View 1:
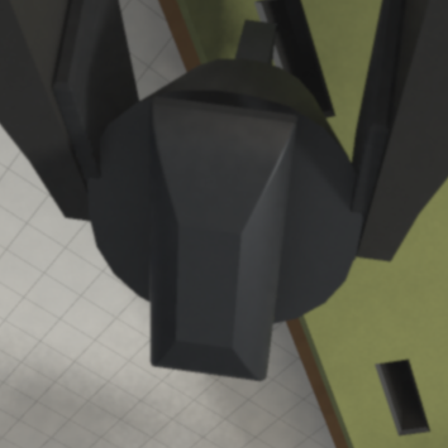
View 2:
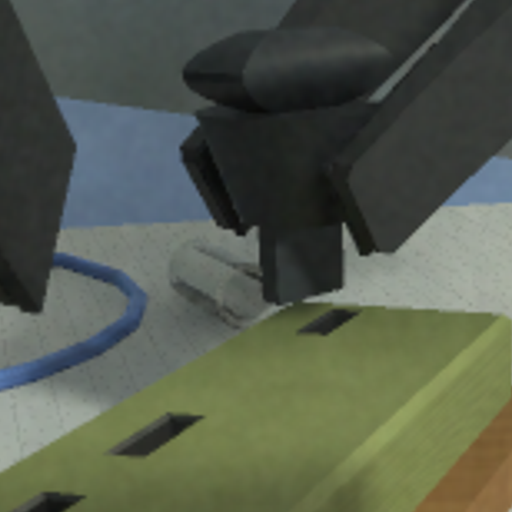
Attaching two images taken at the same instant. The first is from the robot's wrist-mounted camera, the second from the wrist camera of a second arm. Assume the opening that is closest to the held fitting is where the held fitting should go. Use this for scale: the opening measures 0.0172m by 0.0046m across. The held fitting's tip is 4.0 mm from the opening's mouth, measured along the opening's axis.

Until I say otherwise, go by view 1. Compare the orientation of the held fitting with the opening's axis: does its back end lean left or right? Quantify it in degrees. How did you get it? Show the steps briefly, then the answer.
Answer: Tip at (256, 77)
30 mm back along its center line: (225, 212)
If it were straight, that would be at (225, 210)
The difference has a component of 0.4 px left
At about 8.83 px/mm, that's 0.4 / 8.83 = 0.0 mm
Its back end leans asin(0.0 / 30) = 0° that way
Answer: 0°
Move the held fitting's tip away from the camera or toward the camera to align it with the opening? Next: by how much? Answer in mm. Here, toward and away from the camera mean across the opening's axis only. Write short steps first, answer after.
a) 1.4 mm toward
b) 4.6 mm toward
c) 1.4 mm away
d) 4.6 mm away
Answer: View 1: tip at (256, 77), opening at (296, 61)
View 2: tip at (304, 295), opening at (329, 321)
Let g be the gap along the axis, d the offset away from view 1's camera, and s the offset to the right in view 1
s ≈ -4.8 mm
In view 1 it looks 3.0 mm out along the axis: 0.48 g + 0.88 d + 0.03 s = 3.0
In view 2 it looks 4.6 mm out along the axis: 0.97 g - 0.15 d - 0.18 s = 4.6
Solving: g = 4.1 mm, d = 1.4 mm
Answer: a
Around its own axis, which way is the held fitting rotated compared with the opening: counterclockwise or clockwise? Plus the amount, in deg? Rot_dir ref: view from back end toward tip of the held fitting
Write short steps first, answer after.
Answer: Across its tip, its midline runs from (242, 75) to (270, 79)
Matched to the opening, that would run from (243, 80) to (270, 74)
So it's rolled about 23° clockwise
Answer: Clockwise, 23°
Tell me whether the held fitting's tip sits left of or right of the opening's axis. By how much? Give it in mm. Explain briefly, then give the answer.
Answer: Tip at (256, 77), opening at (296, 61)
Gap along the axis ≈ 4.0 mm
Pushed straight in, it lands at (260, 62)
Its miss has a component of 35.4 px left
Scale that way ≈ 7.42 px/mm
Offset = 35.4 / 7.42 = 4.8 mm
Answer: Left, 4.8 mm
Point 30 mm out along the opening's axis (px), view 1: (273, 189)
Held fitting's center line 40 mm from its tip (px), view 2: (291, 52)
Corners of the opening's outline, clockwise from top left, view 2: (298, 332), (334, 310), (358, 311), (324, 334)
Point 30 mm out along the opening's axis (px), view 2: (322, 143)
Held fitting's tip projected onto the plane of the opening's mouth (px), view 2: (305, 318)
